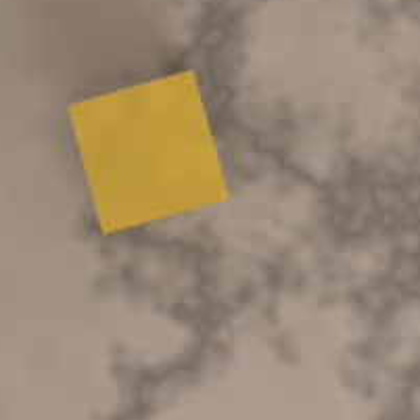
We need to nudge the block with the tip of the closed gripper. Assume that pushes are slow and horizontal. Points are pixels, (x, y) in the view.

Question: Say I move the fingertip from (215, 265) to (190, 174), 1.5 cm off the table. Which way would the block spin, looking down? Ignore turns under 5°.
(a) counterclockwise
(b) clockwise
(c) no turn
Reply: a
